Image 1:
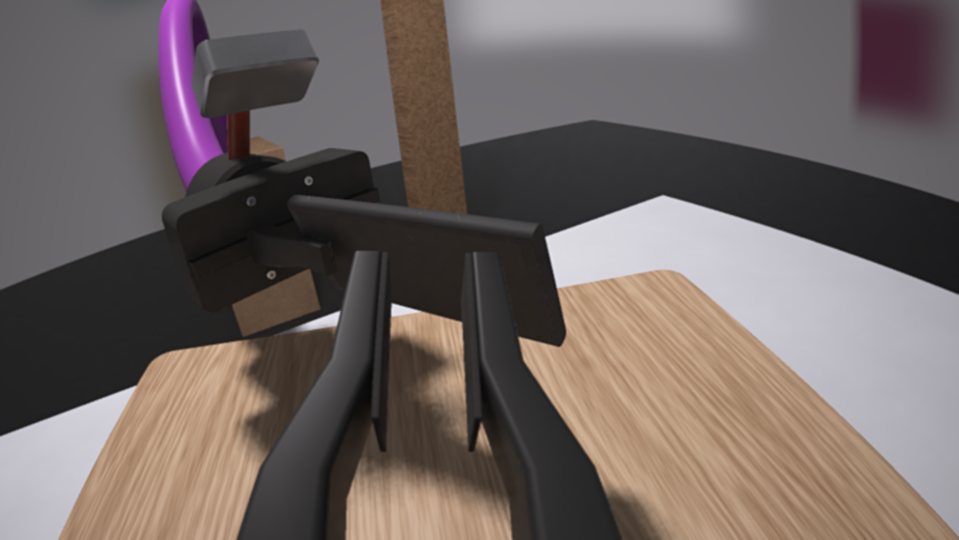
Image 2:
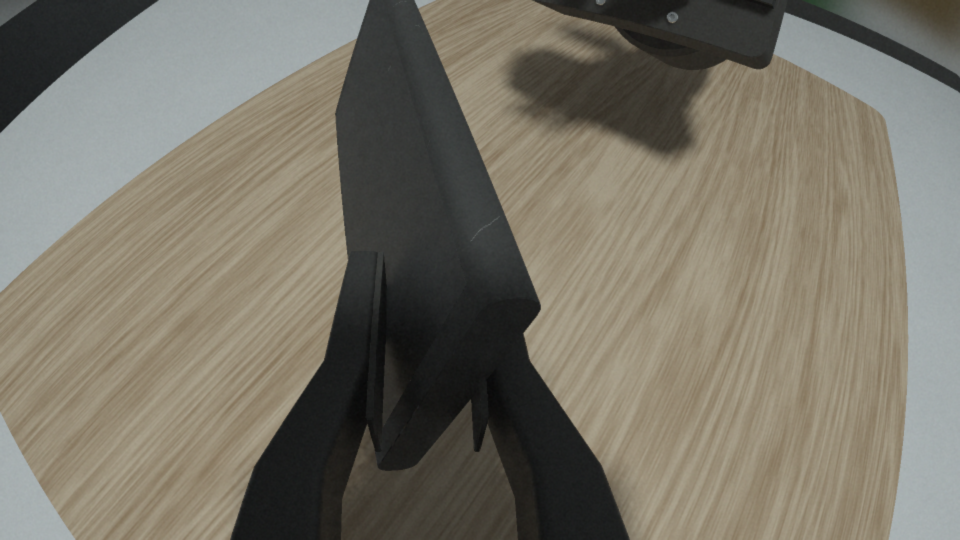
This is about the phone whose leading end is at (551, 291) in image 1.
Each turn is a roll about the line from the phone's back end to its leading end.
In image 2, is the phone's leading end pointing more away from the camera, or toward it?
away
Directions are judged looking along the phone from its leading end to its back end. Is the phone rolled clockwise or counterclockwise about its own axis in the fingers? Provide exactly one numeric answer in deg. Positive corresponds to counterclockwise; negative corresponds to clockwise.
18
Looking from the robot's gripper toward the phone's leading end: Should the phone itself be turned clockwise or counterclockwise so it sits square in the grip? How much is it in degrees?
18 deg counterclockwise
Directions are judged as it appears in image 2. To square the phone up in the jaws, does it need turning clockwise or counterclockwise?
counterclockwise
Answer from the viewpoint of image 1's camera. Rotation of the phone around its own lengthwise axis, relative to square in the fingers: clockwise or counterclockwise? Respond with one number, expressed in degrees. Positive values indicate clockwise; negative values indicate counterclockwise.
-18
